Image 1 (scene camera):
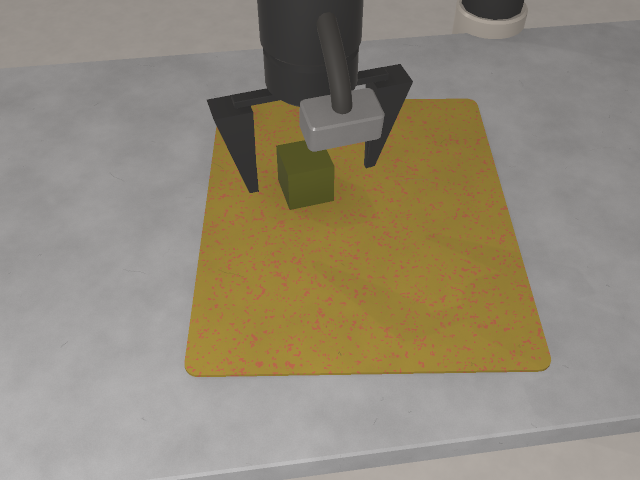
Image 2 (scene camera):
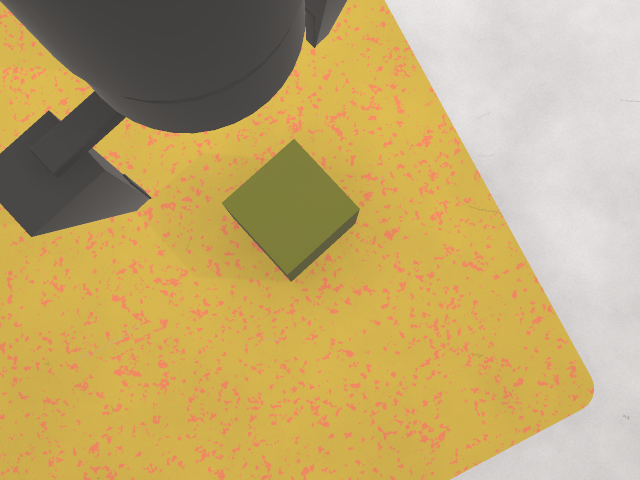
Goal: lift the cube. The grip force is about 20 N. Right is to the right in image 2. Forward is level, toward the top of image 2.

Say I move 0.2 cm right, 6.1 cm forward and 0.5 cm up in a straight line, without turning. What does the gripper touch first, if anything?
Nothing
